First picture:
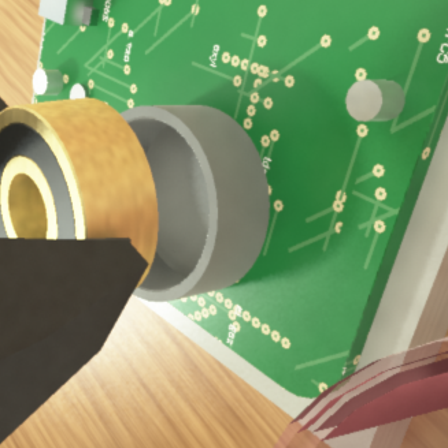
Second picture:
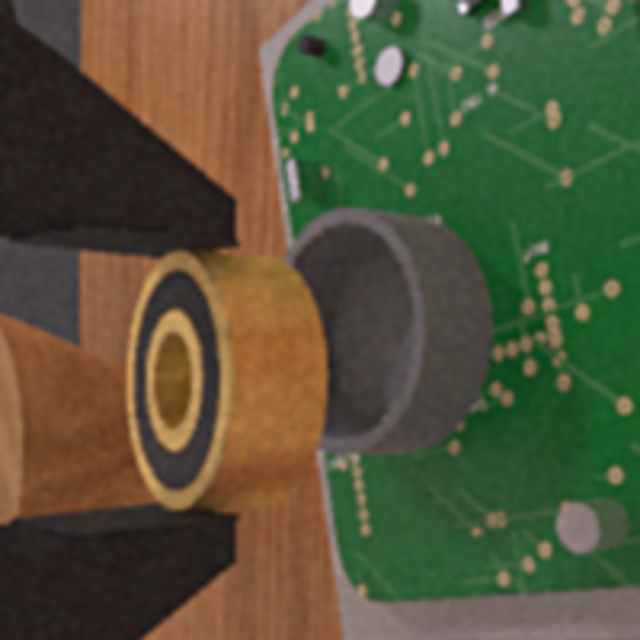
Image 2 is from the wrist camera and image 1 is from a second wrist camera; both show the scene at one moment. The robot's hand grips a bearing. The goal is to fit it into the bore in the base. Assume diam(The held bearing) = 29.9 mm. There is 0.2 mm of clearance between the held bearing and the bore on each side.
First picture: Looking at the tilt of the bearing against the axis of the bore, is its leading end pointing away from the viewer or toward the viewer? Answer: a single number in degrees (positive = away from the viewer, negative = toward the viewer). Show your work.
Leading end at (95, 198)
10 mm back along its center line: (36, 210)
If it were straight, that would be at (38, 205)
The difference has a component of 3.0 px away from the viewer
At about 3.86 px/mm, that's 3.0 / 3.86 = 0.8 mm
Its tail end leans asin(0.8 / 10) = 5° that way, so its leading end points toward the viewer
So: -5
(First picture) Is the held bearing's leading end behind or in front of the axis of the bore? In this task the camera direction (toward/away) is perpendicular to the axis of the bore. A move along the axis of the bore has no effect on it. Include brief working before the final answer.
The first picture: leading end at (95, 198), bore at (145, 205)
The second picture: leading end at (260, 381), bore at (337, 332)
Let g be the gap along the axis, d the offset away from the first picture's camera, and s the offset downward in the first picture
s ≈ -1.9 mm
In the first picture it looks 7.3 mm out along the axis: 0.76 g + 0.65 d + 0.01 s = 7.3
In the second picture it looks 6.2 mm across the axis (down is positive): -0.71 d + 0.7 s = 6.2
Solving: g = 18.7 mm, d = -10.6 mm
So: In front
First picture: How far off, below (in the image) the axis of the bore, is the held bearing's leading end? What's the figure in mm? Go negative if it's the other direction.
-1.9
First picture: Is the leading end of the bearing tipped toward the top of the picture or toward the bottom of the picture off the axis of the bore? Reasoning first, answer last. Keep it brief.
Leading end at (95, 198)
10 mm back along its center line: (36, 210)
If it were straight, that would be at (38, 205)
The difference has a component of 5.4 px toward the bottom of the picture
At about 7.11 px/mm, that's 5.4 / 7.11 = 0.8 mm
Its tail end leans asin(0.8 / 10) = 5° that way, so its leading end points toward the top of the picture
So: Up
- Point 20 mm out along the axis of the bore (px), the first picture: (50, 216)
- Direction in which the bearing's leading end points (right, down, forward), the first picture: [0.81, -0.18, 0.56]
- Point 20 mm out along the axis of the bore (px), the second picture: (215, 327)
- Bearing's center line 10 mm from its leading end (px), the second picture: (184, 380)
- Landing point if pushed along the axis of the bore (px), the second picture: (377, 381)
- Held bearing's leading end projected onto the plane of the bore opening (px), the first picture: (186, 189)
